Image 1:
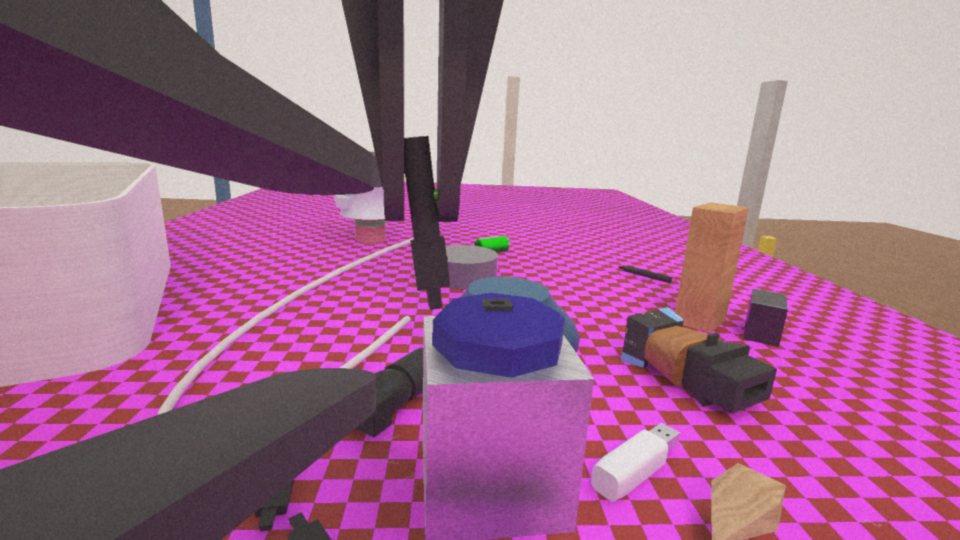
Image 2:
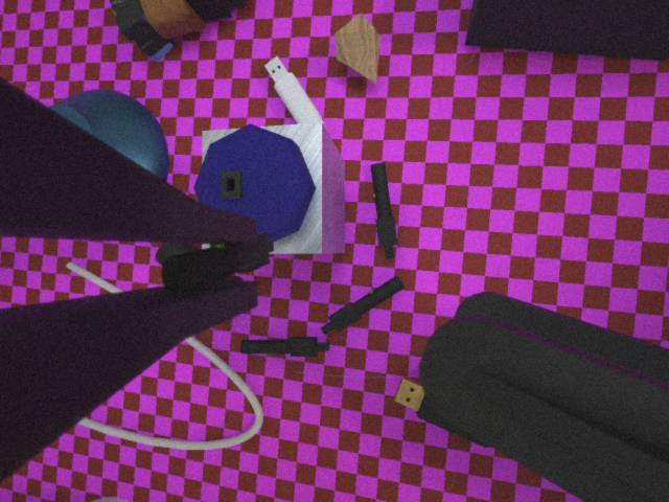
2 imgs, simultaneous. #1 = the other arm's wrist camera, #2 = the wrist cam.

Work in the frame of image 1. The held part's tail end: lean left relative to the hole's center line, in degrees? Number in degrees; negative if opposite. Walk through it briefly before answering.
Leading end at [435, 307]
30 mm back along its center line: [422, 203]
If it were straight, that would be at [437, 203]
The difference has a component of 14.6 px left
At about 3.78 px/mm, that's 14.6 / 3.78 = 3.9 mm
Its tail end leans asin(3.9 / 30) = 7° that way, so its leading end points right
Answer: 7

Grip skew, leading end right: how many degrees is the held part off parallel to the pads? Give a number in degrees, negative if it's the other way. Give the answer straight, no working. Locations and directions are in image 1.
8

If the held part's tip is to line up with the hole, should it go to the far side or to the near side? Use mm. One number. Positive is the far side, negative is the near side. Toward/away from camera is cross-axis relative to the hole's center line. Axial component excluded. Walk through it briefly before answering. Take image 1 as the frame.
Image 1: leading end at [435, 307], hole at [497, 302]
Image 2: leading end at [270, 245], hole at [230, 184]
Let g be the gap along the axis, d the offset away from image 1's camera, and s the offset to the right in image 1
s ≈ -18.6 mm
In image 1 it looks -2.5 mm out along the axis: 0.93 g + 0.36 d + 0.02 s = -2.5
In image 2 it looks -17.4 mm out along the axis: 0.49 g + 0.84 d + 0.23 s = -17.4
Solving: g = 4.9 mm, d = -18.5 mm
Answer: 18.5

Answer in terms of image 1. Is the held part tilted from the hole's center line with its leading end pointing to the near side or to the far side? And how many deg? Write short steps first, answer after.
Leading end at [435, 307]
30 mm back along its center line: [422, 203]
If it were straight, that would be at [437, 203]
The difference has a component of 0.6 px to the near side
At about 0.71 px/mm, that's 0.6 / 0.71 = 0.8 mm
Its tail end leans asin(0.8 / 30) = 2° that way, so its leading end points to the far side
Answer: 2° to the far side
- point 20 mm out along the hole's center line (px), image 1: [500, 242]
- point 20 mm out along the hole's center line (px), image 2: [195, 170]
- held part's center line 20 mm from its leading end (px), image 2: [242, 254]
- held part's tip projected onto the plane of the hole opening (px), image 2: [275, 246]
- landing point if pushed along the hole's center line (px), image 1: [435, 323]
